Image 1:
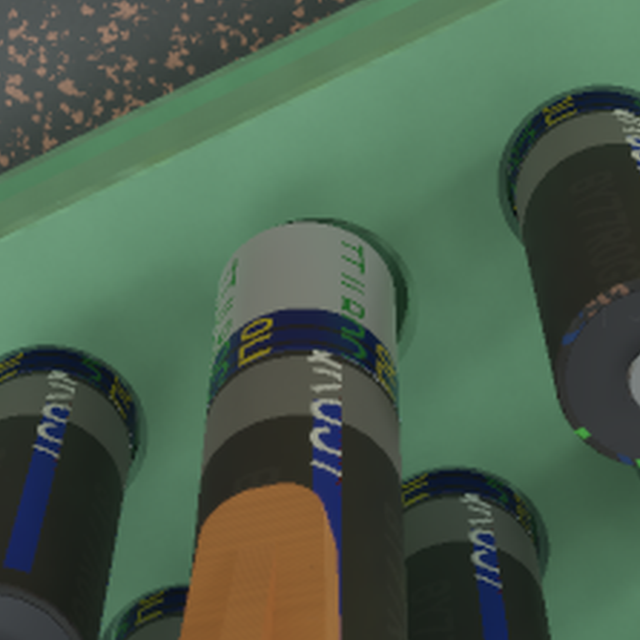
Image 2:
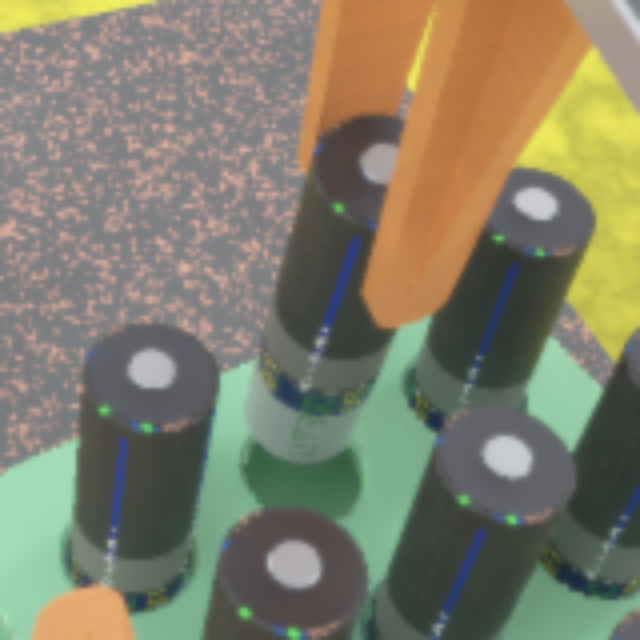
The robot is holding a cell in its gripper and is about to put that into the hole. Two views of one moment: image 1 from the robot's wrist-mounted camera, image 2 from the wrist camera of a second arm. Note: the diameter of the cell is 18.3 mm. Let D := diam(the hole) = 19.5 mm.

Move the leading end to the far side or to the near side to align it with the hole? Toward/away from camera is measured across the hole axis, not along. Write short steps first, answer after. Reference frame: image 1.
Image 1: leading end at x=306, y=296, hole at x=319, y=309
Image 2: leading end at x=300, y=412, hole at x=304, y=468
Let g be the gap along the axis, d the offset away from image 1's camera, and s the offset to the right in image 1
s ≈ -1.3 mm
In image 1 it looks -1.4 mm out along the axis: 0.42 g + 0.91 d + 0.01 s = -1.4
In image 2 it looks 8.4 mm out along the axis: 0.58 g - 0.77 d + 0.27 s = 8.4
Solving: g = 8.1 mm, d = -5.3 mm
Answer: Far side
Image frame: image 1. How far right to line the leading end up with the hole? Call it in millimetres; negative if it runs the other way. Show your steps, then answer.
Leading end at x=306, y=296, hole at x=319, y=309
Gap along the axis ≈ 8.1 mm
Pushed straight in, it lands at x=307, y=264
Its miss has a component of 12.5 px left
Scale that way ≈ 9.32 px/mm
Offset = 12.5 / 9.32 = 1.3 mm
Answer: 1.3
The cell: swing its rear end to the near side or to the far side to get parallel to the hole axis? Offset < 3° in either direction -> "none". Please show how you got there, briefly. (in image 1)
If it were straight, the cell would be seen about 25° from end-on
It's seen about 33° from end-on
Its rear end leans 33 - 25 = 8° to the far side, so its leading end points to the near side
Answer: Near side
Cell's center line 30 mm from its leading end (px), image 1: x=301, y=477
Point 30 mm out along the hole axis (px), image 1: x=317, y=445
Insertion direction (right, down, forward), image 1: [0.02, -0.30, 0.95]
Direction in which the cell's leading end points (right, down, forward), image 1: [0.02, -0.44, 0.90]
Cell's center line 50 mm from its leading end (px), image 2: x=361, y=236
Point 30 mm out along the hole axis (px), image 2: x=335, y=353
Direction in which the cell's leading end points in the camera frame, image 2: [-0.06, 0.54, 0.84]
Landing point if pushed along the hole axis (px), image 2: x=292, y=441
